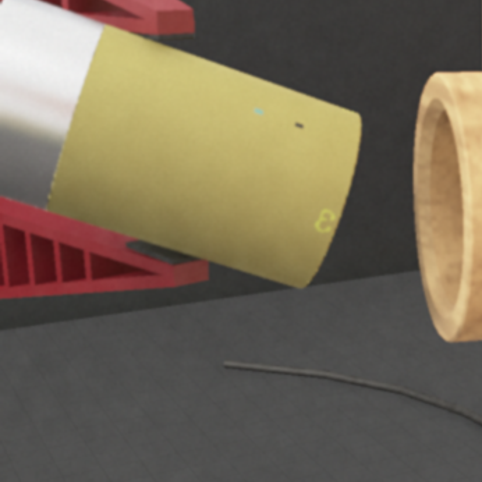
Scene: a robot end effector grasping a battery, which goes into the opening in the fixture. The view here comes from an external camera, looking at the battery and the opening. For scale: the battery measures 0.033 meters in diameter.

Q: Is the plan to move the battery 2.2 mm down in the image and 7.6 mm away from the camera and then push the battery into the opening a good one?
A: No. That move goes the wrong way. Tilt the battery's tail end 21 deg down in the image and 4 deg away from the camera, pivoting on its tip. Shift the battery 2.2 mm down in the image and 7.6 mm toward the camera. Then guide it straight in.
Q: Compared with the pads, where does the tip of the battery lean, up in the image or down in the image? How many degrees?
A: Down, 21 deg
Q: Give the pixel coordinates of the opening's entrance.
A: (438, 208)
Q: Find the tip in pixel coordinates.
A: (329, 201)
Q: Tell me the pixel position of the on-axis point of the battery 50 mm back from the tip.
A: (49, 108)
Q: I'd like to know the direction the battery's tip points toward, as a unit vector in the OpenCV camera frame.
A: [0.92, 0.29, 0.28]
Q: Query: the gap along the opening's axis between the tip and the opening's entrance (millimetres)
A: 18.4 mm
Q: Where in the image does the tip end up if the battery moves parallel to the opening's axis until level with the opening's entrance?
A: (429, 196)
